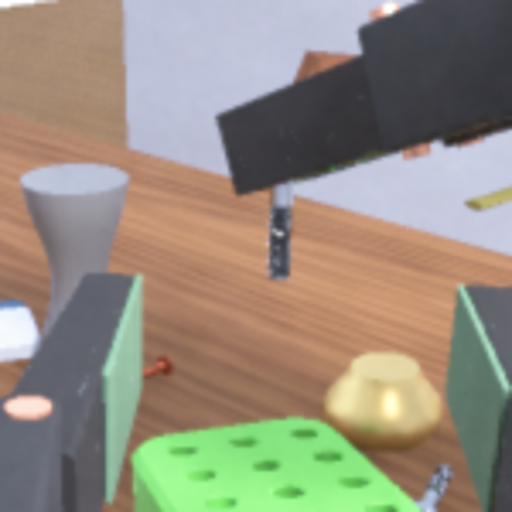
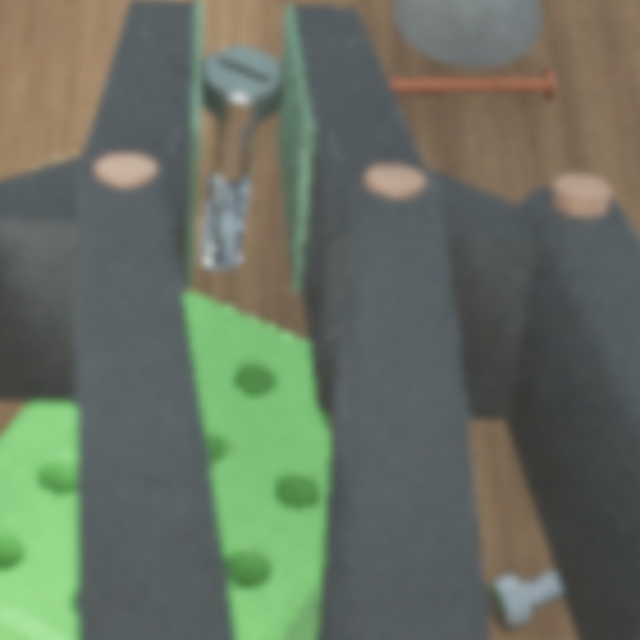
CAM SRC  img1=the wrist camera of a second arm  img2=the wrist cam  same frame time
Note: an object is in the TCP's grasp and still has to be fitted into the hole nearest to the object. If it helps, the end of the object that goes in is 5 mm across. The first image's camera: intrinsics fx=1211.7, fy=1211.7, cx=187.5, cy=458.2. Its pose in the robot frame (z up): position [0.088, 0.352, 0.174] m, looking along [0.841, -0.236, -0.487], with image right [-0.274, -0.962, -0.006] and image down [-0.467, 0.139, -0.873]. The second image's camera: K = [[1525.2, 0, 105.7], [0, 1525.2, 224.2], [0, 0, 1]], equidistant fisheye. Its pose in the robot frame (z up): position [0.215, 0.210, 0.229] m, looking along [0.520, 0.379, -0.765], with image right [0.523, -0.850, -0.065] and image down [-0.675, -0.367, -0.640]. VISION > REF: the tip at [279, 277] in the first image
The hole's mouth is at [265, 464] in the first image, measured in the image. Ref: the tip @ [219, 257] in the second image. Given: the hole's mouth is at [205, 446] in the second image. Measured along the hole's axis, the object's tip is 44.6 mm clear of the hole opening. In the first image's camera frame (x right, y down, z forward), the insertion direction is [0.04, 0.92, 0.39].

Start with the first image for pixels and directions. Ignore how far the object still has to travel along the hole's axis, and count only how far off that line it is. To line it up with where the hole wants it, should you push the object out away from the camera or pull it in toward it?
Push out
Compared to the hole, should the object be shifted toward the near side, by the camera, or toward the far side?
Toward the far side, 3.1 mm.
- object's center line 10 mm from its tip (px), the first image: [280, 230]
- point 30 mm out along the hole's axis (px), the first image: [263, 339]
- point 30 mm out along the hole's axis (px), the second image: [215, 309]
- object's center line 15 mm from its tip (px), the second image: [231, 168]
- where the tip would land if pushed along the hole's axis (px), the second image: [204, 472]
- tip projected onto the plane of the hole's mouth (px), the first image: [280, 470]
